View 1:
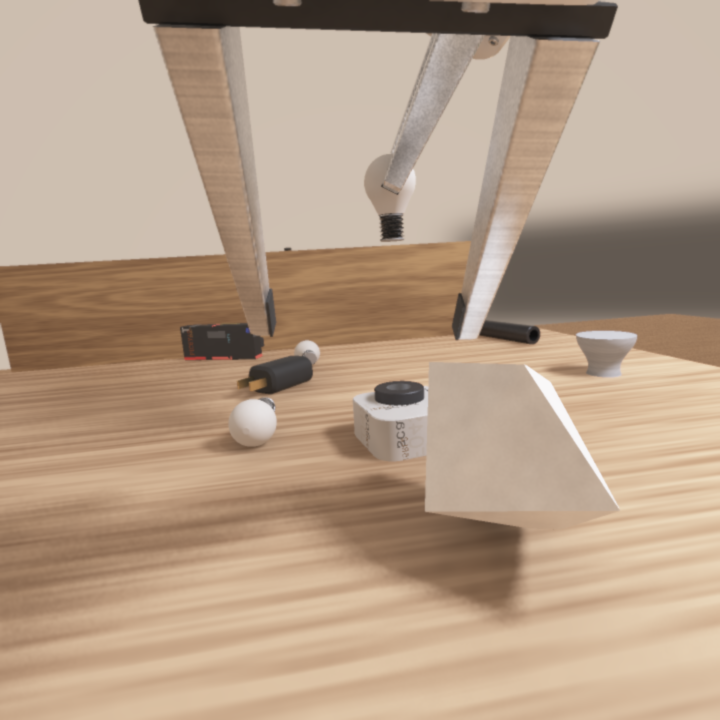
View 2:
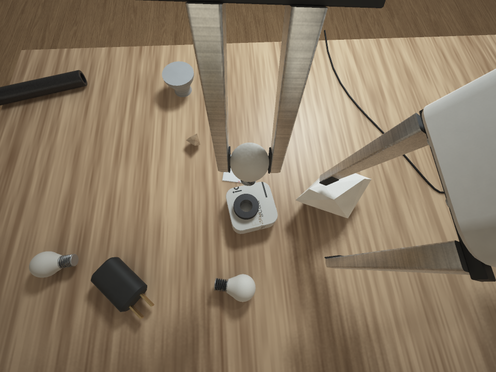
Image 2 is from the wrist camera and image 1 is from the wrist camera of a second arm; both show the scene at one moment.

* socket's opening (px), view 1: [399, 386]
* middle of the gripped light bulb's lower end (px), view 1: [392, 240]
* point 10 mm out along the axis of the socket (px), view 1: [398, 367]
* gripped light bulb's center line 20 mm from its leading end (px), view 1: [390, 196]
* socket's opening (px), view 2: [246, 205]
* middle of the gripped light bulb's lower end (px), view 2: [248, 178]
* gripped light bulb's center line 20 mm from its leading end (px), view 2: [249, 166]
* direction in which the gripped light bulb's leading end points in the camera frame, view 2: [-0.02, 0.35, 0.94]
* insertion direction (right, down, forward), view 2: [-0.02, 0.35, 0.94]
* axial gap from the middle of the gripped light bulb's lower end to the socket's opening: 72 mm
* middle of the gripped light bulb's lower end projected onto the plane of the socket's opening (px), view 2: [246, 205]
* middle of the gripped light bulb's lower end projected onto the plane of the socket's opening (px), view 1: [398, 386]
